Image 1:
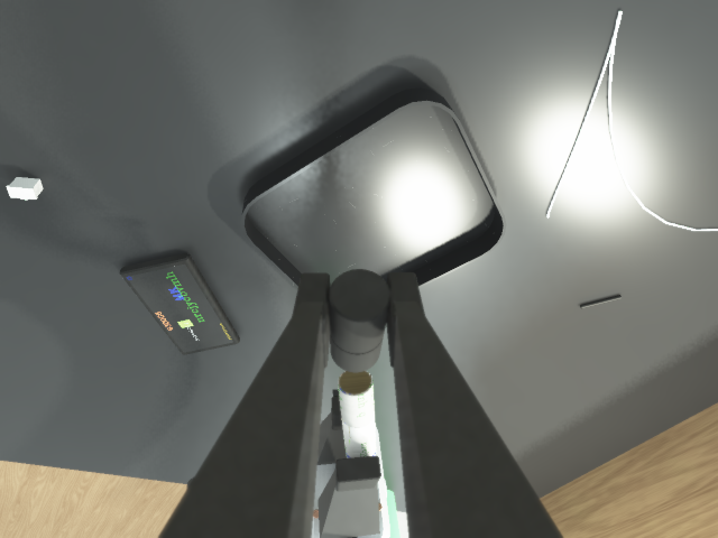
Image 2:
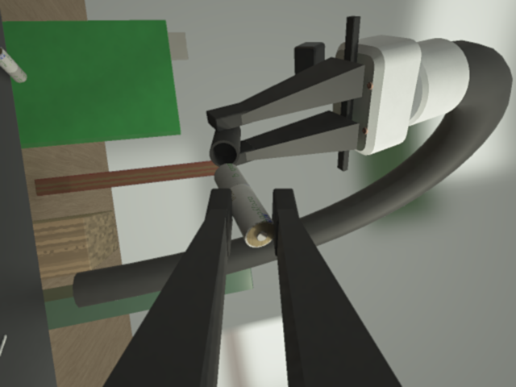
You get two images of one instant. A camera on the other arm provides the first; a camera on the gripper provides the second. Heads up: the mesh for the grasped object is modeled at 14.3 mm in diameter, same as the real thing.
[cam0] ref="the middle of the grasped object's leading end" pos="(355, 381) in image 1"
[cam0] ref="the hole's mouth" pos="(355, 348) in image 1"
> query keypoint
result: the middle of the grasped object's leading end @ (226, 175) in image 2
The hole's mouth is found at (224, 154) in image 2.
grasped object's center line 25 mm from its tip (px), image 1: (358, 419)
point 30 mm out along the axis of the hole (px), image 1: (352, 378)
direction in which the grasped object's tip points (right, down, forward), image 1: [-0.05, -0.82, -0.58]
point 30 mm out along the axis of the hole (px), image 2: (220, 179)
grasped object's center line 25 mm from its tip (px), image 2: (241, 201)
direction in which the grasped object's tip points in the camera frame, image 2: [-0.37, -0.54, 0.76]
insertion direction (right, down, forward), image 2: [-0.02, -0.53, 0.85]
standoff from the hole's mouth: 24 mm
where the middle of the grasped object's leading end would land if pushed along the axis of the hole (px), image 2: (229, 155)
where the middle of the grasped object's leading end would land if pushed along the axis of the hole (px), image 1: (357, 356)
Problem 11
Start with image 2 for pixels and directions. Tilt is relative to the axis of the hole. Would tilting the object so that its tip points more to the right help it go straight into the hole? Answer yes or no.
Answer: yes
